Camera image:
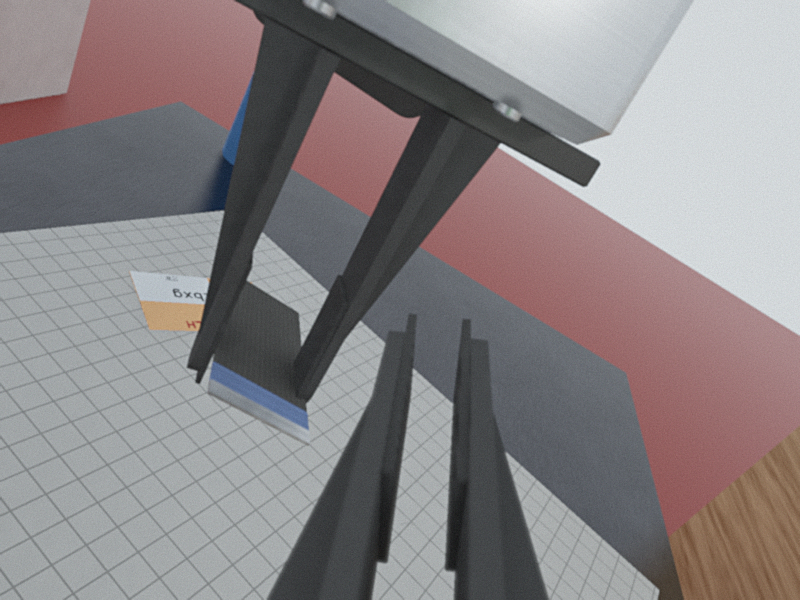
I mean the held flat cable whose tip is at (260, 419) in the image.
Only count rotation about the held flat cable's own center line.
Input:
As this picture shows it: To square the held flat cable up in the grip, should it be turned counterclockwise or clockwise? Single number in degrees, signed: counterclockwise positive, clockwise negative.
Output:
13
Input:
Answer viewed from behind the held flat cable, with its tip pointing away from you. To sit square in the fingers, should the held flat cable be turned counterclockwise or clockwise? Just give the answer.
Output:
Clockwise
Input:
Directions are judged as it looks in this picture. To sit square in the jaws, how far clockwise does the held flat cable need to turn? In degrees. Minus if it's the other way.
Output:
-13
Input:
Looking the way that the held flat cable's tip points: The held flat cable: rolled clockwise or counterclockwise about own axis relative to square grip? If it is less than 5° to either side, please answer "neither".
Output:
Counterclockwise
